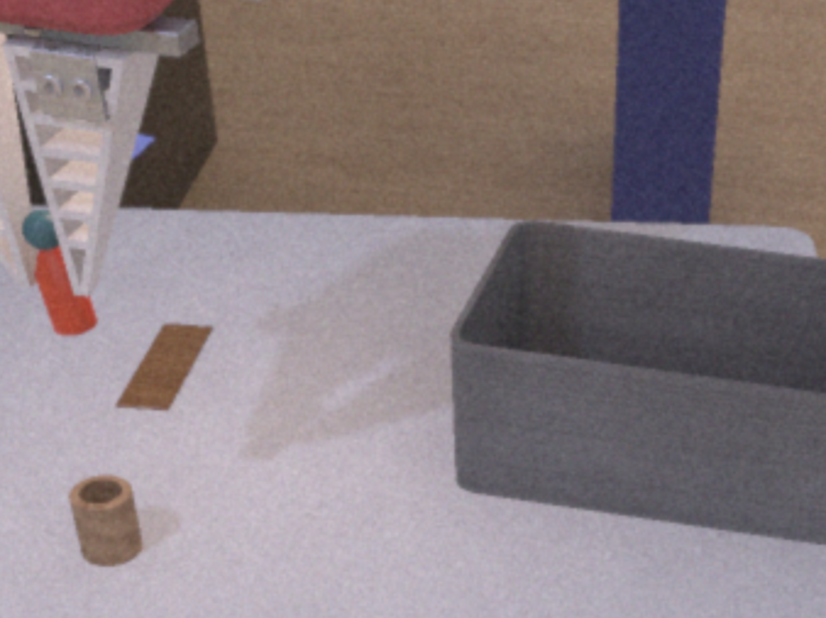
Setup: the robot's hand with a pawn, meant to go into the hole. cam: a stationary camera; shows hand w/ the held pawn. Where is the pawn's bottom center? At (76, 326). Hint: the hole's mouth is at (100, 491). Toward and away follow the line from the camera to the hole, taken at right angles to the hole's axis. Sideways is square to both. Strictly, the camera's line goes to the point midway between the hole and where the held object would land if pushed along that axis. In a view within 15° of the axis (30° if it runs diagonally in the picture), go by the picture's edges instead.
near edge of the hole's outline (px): (102, 503)
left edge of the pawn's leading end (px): (55, 330)
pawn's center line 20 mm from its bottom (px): (55, 264)
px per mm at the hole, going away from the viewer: 1.8
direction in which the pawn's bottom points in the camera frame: [0.04, 0.78, 0.62]
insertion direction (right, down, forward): [-0.07, 0.78, 0.62]
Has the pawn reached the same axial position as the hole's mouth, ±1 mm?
no
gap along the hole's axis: 57 mm
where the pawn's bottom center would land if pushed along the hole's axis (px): (109, 485)
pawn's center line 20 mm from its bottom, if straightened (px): (63, 264)
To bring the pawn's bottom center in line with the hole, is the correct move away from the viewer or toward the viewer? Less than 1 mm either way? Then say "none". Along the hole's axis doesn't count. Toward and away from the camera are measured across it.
toward
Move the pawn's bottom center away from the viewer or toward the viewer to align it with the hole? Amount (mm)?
3 mm toward
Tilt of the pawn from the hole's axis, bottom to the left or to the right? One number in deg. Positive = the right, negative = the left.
6
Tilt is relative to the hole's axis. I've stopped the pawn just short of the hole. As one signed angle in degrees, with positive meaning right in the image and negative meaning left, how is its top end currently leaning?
-6°
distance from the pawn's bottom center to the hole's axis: 4 mm
